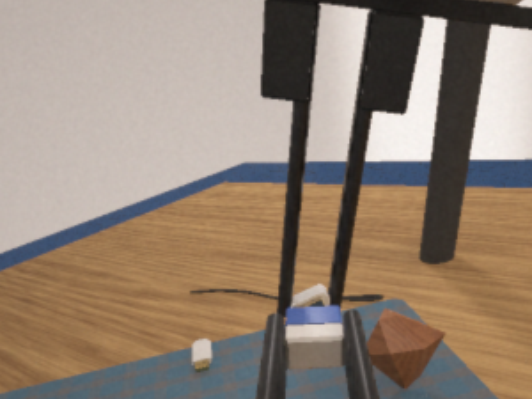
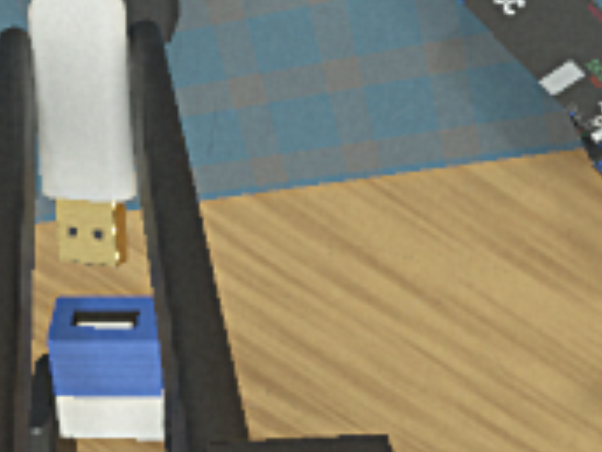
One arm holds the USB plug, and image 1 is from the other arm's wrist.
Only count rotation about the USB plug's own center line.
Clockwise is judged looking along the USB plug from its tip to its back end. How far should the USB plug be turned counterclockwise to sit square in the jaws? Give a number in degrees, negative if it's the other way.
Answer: -31
